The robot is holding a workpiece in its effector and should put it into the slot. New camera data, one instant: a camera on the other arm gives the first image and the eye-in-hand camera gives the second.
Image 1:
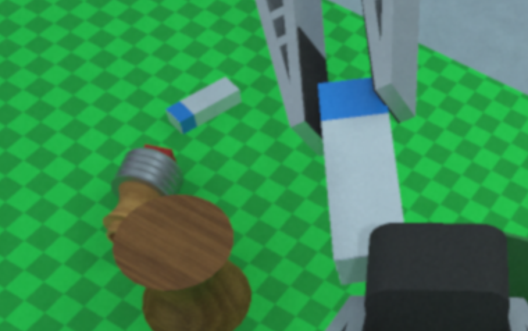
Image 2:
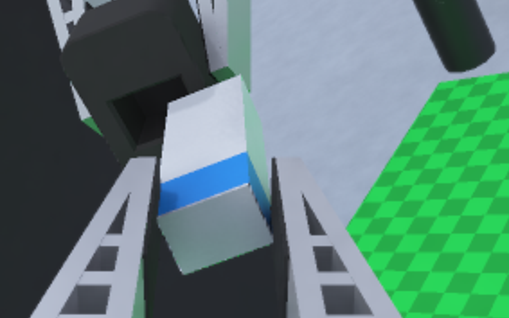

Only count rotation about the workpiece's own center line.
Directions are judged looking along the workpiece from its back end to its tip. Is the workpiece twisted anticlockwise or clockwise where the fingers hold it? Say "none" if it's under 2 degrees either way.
Anticlockwise

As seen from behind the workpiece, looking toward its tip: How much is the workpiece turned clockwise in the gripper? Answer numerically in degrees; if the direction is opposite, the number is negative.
-23
